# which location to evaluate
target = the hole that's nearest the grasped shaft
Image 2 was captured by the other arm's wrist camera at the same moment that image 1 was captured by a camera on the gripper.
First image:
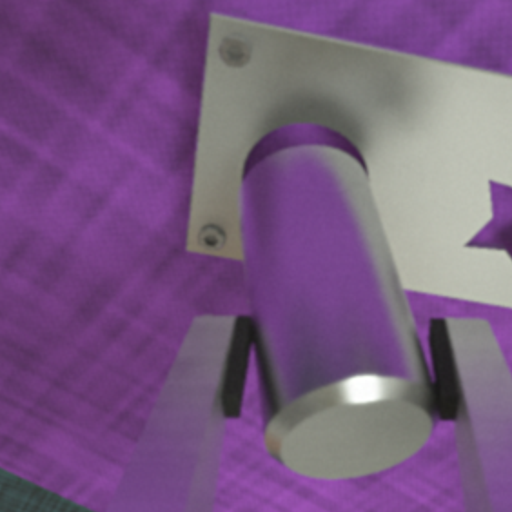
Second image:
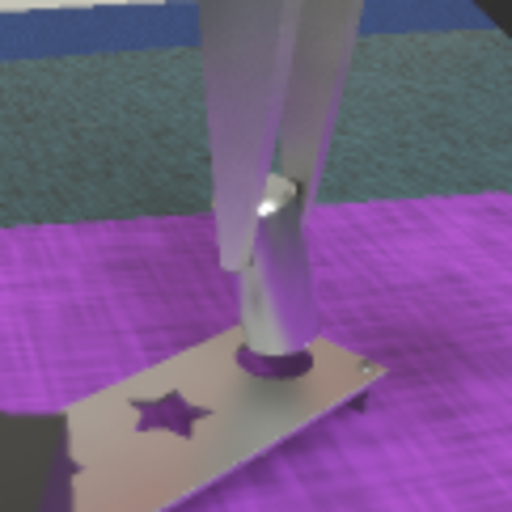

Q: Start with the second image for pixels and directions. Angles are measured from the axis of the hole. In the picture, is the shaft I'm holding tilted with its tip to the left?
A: No
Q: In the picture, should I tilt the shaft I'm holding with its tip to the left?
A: Yes
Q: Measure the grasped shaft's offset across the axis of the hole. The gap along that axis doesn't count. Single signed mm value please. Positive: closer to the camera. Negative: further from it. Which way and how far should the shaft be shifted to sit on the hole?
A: -1.2
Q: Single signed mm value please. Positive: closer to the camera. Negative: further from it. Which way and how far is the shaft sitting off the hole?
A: 1.2
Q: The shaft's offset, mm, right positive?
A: 2.5 mm
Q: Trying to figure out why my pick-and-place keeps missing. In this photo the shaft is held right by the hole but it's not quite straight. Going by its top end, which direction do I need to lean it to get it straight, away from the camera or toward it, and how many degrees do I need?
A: Away from the camera, 5°
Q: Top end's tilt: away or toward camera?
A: toward
